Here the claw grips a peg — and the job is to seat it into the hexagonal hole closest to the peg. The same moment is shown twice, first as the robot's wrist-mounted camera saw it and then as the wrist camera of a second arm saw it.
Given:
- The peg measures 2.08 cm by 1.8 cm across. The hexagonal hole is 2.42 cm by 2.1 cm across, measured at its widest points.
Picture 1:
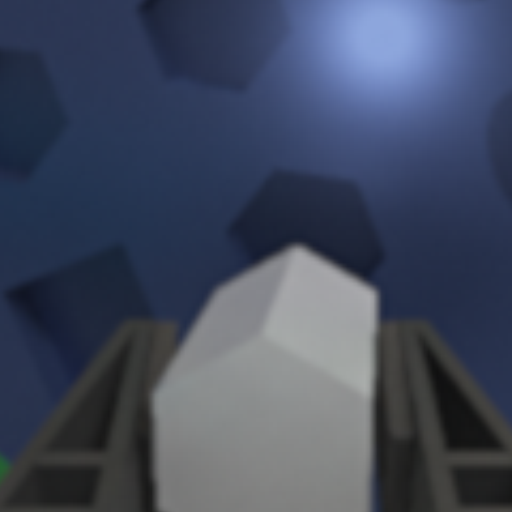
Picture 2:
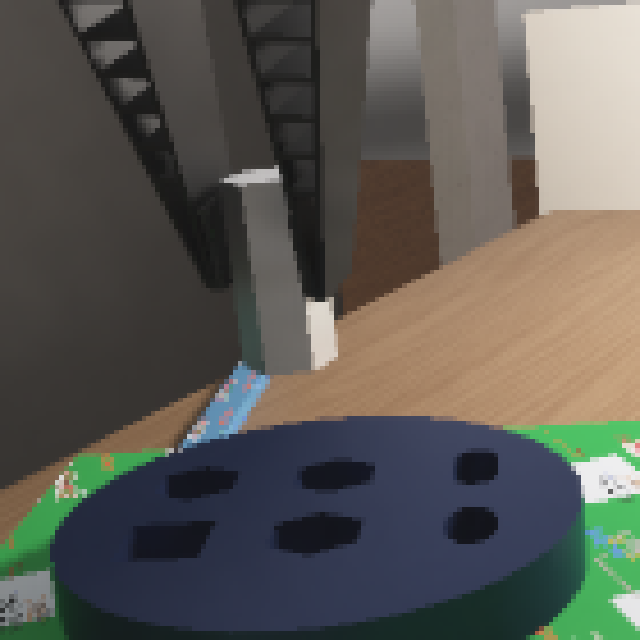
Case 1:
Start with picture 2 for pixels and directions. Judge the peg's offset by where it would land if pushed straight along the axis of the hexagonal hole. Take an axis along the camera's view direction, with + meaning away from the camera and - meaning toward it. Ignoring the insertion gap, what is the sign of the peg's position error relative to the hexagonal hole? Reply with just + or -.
-
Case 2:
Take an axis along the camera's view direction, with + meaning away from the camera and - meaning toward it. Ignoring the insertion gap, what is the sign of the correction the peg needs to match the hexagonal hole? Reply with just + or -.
+
